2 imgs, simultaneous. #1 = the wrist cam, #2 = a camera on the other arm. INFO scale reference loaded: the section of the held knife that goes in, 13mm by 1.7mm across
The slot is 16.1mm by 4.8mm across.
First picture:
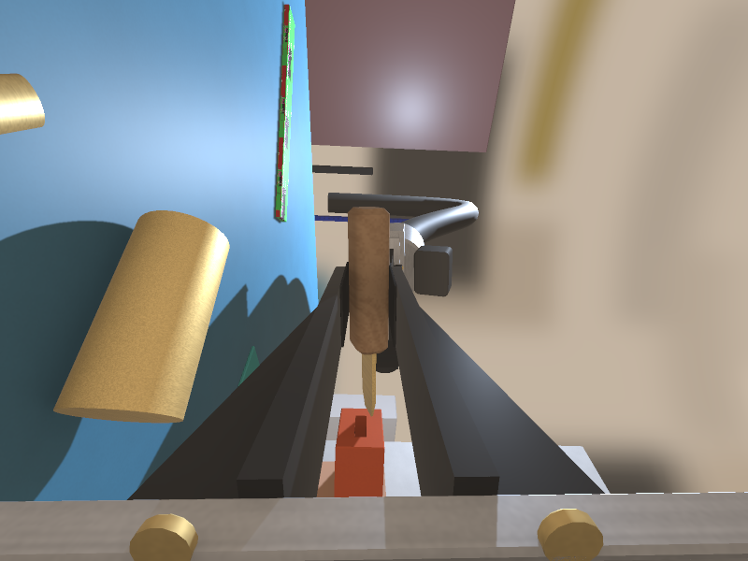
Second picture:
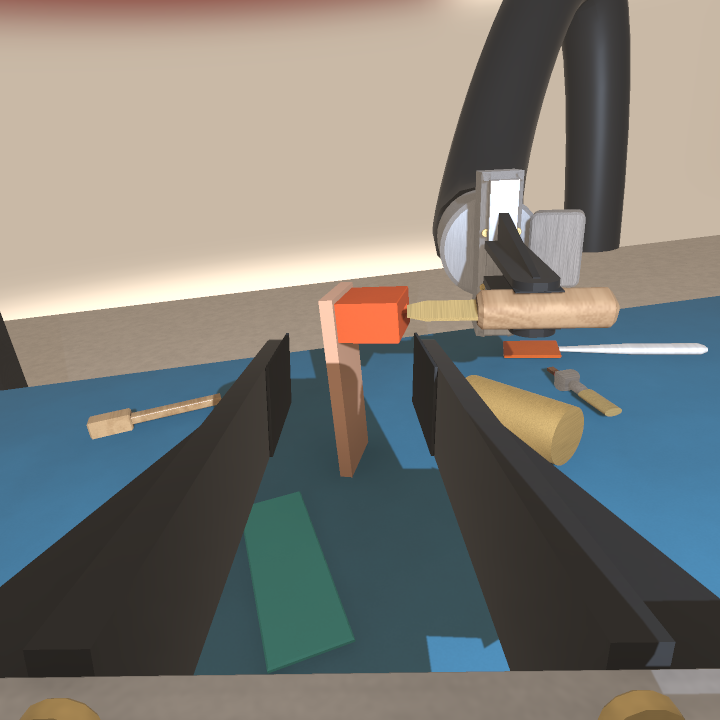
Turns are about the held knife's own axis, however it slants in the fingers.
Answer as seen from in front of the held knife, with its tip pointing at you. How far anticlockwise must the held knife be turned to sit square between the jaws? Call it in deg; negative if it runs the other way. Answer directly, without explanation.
+19
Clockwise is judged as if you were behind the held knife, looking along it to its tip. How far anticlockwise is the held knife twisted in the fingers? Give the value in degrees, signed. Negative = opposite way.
+19
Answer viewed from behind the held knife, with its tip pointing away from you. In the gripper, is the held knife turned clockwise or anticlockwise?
anticlockwise
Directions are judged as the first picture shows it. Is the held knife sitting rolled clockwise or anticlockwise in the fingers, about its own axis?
anticlockwise
